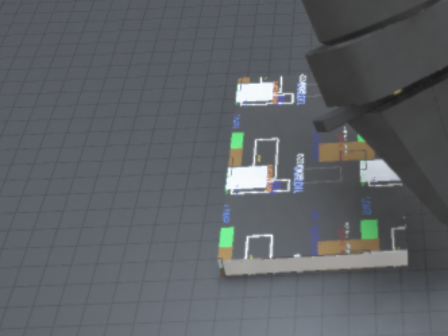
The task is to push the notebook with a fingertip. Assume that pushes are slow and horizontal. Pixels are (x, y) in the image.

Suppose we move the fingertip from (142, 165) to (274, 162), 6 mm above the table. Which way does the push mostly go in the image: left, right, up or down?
right

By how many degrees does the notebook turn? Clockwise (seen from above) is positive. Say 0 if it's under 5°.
0
